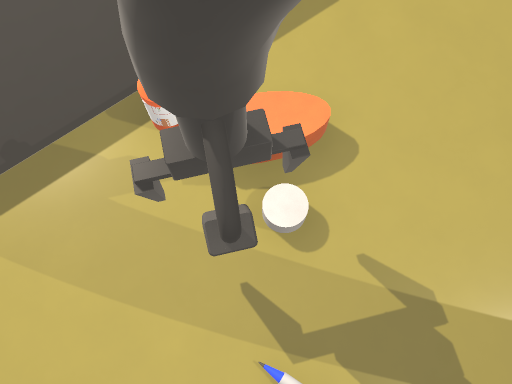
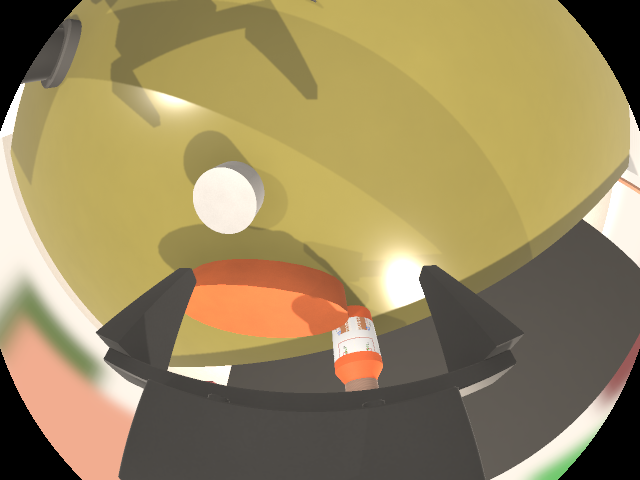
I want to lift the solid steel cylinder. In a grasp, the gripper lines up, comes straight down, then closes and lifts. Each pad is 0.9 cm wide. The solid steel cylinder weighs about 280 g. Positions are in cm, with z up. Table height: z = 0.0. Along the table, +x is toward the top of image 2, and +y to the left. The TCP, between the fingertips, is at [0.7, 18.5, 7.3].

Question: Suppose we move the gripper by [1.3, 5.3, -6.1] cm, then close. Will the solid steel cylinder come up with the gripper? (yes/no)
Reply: yes
